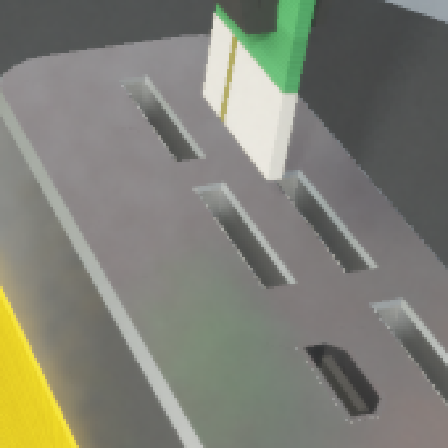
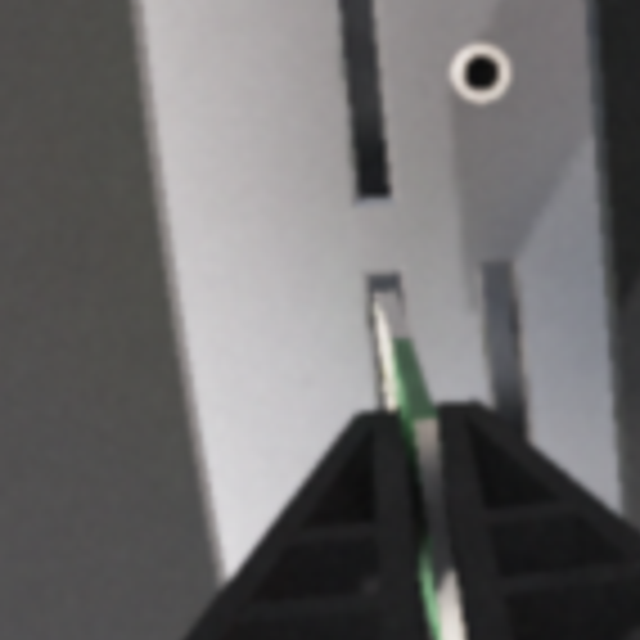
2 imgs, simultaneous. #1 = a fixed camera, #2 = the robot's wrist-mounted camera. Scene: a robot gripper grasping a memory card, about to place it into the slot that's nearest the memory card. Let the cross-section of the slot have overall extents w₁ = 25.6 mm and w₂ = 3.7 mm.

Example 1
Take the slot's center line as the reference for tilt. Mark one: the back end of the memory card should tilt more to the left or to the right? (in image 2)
left

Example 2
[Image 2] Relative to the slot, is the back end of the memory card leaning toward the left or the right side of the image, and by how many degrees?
Toward the right side, 4 degrees

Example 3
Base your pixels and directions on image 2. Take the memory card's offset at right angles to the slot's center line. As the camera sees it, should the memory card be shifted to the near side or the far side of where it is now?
the far side
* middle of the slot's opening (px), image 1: [242, 233]
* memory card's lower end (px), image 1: [240, 136]
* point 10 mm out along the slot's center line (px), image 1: [248, 174]
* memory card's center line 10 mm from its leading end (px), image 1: [251, 73]
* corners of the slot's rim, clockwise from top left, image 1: [198, 188], [221, 184], [290, 280], [265, 285]
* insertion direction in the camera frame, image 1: [-0.01, 0.80, 0.60]
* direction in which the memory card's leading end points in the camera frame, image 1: [-0.09, 0.81, 0.58]
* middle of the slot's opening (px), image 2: [395, 384]
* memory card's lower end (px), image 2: [397, 400]
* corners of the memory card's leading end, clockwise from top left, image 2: [374, 293], [395, 290], [420, 502], [400, 505]
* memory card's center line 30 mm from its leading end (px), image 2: [437, 535]
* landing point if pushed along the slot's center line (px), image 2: [393, 351]
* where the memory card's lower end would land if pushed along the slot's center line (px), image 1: [233, 218]

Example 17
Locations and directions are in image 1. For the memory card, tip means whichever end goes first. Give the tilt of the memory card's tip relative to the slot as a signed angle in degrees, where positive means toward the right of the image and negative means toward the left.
-4°

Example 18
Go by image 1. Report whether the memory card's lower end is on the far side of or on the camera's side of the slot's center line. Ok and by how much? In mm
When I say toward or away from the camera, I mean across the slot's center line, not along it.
far side, 3.6 mm
